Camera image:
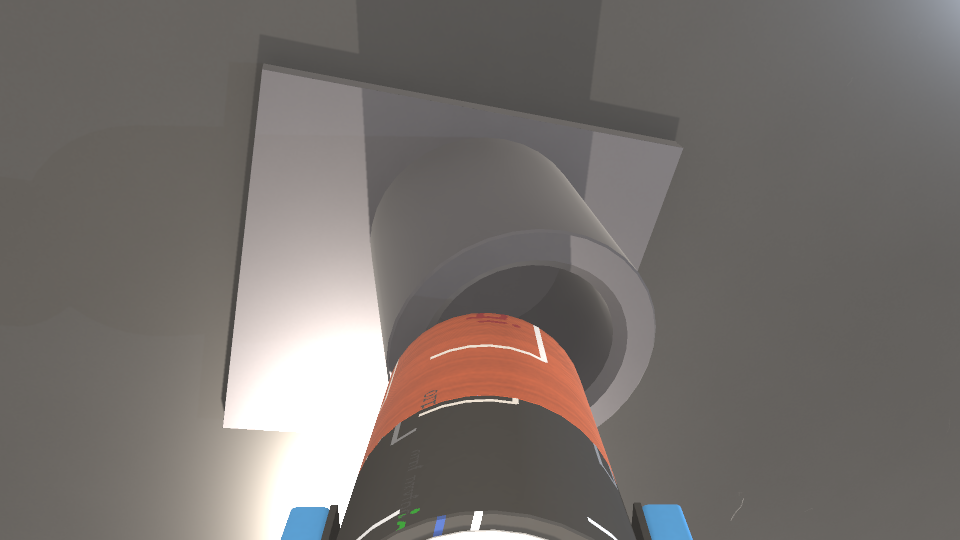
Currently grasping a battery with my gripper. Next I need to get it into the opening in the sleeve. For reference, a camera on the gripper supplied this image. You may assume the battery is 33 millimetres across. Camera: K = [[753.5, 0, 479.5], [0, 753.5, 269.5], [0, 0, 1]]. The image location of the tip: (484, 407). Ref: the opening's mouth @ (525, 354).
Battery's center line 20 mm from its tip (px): (485, 463)
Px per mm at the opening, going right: 5.7
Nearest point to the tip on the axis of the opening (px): (537, 384)
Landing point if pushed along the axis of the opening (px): (475, 377)
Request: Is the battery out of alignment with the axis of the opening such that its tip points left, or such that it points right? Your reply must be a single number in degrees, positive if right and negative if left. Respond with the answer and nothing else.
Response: 5
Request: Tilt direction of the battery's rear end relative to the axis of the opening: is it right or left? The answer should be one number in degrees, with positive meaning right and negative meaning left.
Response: -5
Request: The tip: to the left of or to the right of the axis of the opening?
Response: Left
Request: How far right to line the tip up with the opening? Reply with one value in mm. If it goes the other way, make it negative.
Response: 10
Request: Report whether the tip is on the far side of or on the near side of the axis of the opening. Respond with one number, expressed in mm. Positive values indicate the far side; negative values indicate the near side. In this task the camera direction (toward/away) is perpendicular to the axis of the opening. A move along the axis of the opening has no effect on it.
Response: 1
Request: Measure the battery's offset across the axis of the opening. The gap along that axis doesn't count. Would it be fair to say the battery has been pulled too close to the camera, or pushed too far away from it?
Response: pushed
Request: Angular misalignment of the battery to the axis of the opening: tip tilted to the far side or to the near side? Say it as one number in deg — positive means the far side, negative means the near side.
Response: 19
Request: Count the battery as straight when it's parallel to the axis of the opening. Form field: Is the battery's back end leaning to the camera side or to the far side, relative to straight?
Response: The back end leans 19° to the camera side.
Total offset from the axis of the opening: 10 mm
